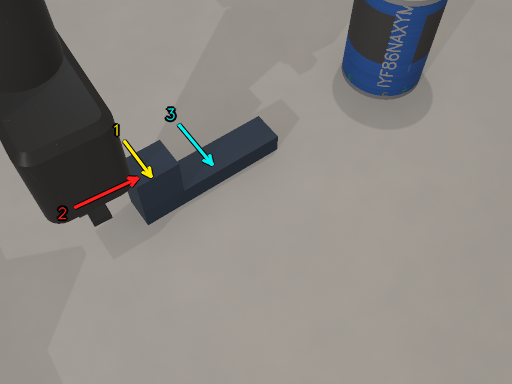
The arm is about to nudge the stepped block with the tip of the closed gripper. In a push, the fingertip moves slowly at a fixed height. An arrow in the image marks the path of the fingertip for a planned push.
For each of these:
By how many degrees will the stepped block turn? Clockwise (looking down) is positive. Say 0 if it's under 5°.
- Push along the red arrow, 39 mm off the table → 0
